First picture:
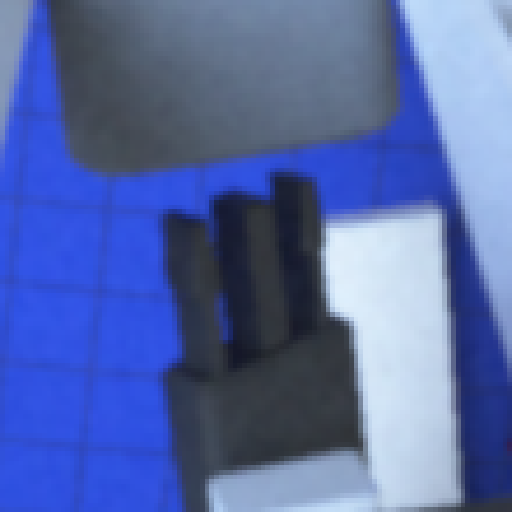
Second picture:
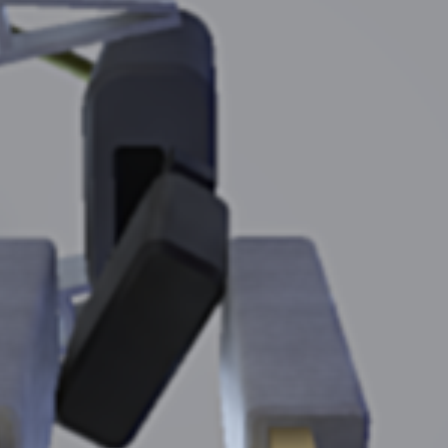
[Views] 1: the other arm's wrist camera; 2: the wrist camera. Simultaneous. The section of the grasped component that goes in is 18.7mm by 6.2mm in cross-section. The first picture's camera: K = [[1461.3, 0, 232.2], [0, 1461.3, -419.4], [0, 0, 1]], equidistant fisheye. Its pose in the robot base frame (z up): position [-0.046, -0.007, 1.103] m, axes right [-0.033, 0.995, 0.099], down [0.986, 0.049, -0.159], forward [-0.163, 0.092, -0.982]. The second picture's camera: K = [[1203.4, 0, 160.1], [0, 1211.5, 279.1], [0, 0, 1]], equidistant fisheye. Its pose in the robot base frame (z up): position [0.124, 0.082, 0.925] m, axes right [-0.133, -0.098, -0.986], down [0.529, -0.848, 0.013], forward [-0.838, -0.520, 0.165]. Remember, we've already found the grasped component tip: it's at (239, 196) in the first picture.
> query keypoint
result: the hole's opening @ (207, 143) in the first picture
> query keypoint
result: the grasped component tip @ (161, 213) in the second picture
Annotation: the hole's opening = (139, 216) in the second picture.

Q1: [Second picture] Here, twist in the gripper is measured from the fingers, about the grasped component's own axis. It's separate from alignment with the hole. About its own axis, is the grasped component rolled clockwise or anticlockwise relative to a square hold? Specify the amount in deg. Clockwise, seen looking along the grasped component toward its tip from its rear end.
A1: Clockwise, 29 degrees

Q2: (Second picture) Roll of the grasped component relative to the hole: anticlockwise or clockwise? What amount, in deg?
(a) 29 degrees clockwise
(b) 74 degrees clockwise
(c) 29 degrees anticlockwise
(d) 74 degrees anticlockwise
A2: a

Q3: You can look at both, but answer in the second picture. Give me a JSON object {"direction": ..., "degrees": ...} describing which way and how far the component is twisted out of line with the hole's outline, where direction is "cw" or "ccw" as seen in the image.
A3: {"direction": "cw", "degrees": 29}
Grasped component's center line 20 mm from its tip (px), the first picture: (260, 358)
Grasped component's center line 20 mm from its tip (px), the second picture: (149, 275)
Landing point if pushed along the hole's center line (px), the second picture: (163, 193)

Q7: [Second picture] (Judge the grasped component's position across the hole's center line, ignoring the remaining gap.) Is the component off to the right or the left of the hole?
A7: It's off to the right.

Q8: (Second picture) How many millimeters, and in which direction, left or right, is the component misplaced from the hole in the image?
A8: 3 mm, right
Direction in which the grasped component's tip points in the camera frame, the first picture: [-0.12, -0.99, 0.07]
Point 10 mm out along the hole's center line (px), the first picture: (218, 230)
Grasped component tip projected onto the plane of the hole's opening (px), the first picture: (231, 129)
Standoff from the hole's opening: 8 mm
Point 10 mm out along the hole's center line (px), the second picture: (135, 243)
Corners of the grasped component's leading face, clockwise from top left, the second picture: (172, 145), (216, 169), (151, 279), (108, 256)
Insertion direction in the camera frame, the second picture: [0.03, -0.39, 0.92]

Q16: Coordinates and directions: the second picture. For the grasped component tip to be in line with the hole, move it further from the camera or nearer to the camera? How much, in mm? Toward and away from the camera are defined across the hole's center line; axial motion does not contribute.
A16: Further, 3 mm
